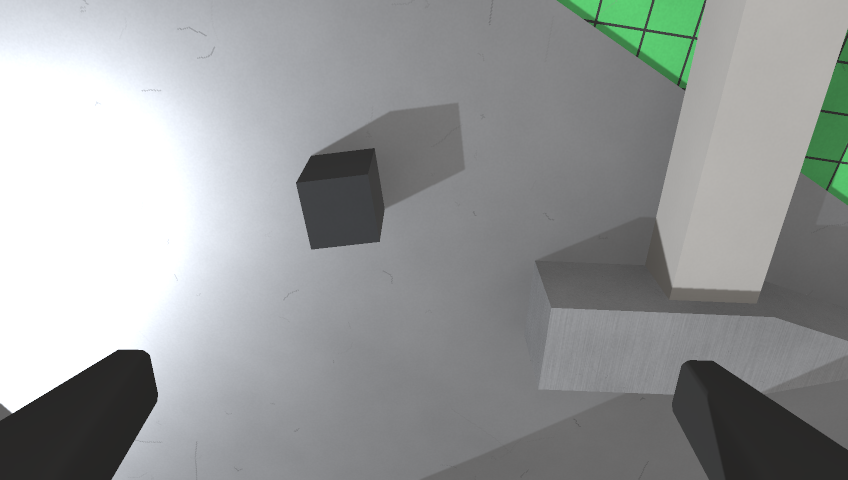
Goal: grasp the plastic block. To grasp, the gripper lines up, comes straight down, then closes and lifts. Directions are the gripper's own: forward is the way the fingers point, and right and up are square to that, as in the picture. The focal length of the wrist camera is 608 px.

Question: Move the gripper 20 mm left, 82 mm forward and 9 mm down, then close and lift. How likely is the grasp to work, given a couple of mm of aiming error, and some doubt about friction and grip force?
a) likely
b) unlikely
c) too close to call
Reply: b
